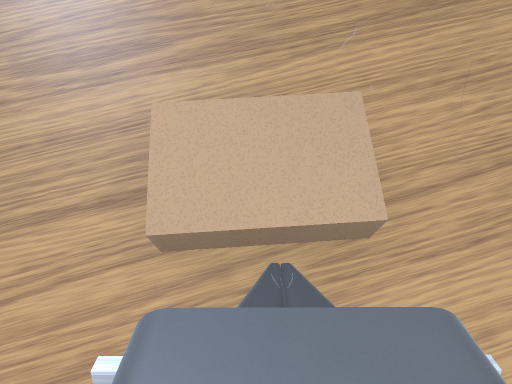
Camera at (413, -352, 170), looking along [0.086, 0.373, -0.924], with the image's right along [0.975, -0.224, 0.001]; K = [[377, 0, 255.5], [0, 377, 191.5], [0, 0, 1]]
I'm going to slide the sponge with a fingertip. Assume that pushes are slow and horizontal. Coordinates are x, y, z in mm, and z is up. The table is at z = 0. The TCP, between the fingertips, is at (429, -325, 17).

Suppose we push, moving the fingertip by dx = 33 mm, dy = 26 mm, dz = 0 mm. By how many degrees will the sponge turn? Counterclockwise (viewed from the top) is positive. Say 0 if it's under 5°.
18
